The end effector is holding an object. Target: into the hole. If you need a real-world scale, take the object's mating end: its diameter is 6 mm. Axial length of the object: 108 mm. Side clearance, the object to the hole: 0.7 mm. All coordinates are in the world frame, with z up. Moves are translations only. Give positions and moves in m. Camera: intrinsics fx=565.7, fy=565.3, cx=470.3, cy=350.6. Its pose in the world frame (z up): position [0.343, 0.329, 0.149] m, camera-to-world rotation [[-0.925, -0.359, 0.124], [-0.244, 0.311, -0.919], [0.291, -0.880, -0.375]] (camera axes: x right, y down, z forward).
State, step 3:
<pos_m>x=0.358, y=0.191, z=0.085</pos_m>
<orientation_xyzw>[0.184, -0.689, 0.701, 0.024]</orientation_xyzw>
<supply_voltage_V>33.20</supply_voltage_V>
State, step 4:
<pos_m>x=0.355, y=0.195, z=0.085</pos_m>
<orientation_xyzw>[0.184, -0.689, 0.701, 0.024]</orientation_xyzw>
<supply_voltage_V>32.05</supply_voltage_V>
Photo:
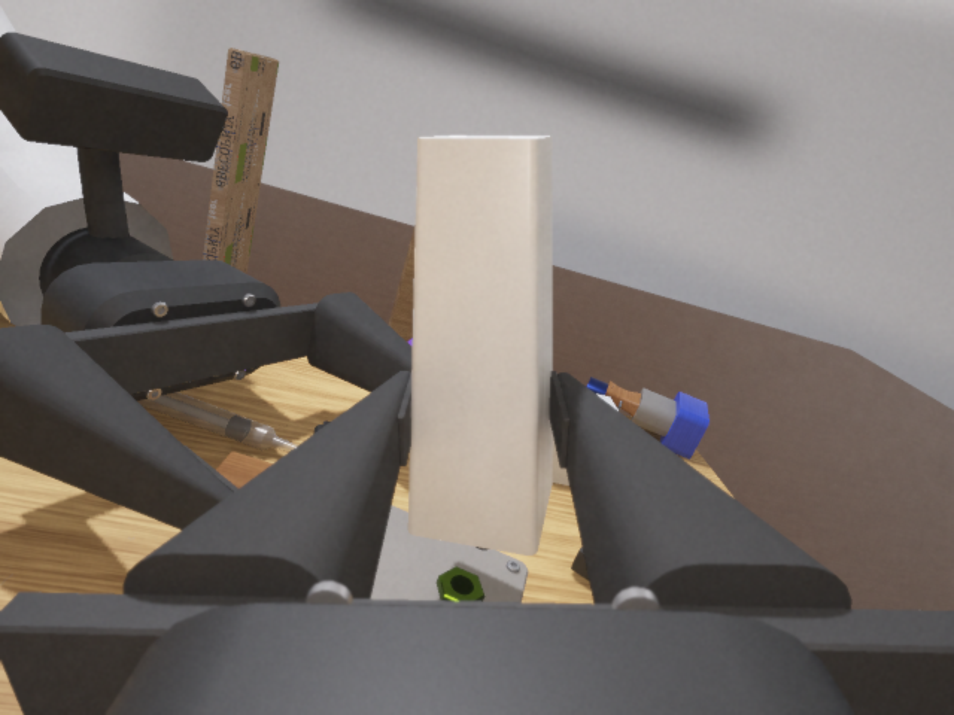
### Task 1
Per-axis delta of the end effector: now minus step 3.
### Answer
x=-0.003, y=0.004, z=0.000
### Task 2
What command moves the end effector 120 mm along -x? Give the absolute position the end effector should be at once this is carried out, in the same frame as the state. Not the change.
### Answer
x=0.235, y=0.195, z=0.085
